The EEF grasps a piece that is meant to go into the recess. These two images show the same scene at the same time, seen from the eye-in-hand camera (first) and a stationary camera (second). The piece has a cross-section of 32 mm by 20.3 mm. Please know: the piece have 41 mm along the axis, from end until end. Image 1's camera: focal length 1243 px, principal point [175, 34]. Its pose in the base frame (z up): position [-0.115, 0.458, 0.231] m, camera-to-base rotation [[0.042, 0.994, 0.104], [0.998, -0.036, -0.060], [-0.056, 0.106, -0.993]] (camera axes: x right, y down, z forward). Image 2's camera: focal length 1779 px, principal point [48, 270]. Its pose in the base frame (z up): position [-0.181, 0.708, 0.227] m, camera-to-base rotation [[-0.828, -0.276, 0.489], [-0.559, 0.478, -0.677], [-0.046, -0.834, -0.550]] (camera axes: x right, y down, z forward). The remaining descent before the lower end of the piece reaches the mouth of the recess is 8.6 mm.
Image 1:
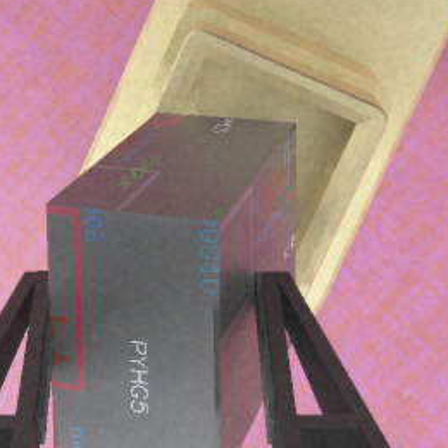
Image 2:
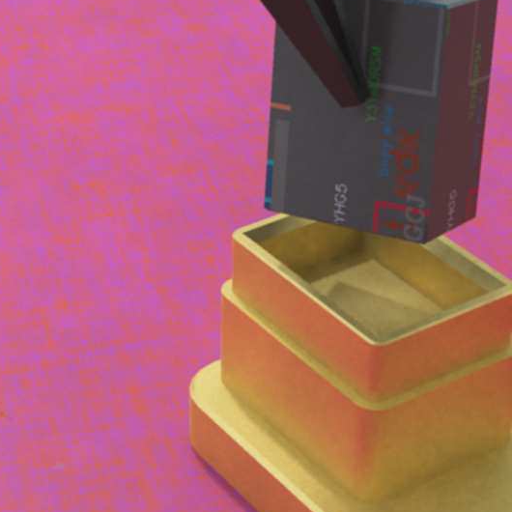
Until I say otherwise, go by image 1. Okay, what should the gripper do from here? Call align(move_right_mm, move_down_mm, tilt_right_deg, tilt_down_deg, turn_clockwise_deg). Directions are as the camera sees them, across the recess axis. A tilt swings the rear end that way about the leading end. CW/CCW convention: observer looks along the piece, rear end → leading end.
align(0.6, -1.2, 14, -6, 23)
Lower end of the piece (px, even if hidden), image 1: [226, 223]
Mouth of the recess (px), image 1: [231, 201]
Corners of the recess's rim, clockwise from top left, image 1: [205, 58], [357, 125], [257, 341], [108, 275]
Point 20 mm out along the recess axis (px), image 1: [230, 237]
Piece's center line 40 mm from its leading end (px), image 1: [135, 343]
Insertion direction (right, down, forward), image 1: [0.06, -0.11, 0.99]
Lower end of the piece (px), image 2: [369, 215]
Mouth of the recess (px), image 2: [370, 258]
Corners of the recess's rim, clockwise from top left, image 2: [256, 234], [362, 195], [491, 283], [380, 328]
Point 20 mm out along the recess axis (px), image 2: [376, 163]
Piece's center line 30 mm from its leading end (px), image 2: [382, 51]
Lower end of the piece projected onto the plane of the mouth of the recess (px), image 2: [366, 255]
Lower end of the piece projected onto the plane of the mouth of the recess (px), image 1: [227, 209]
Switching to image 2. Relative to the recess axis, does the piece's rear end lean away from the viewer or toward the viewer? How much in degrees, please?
Away, 15°
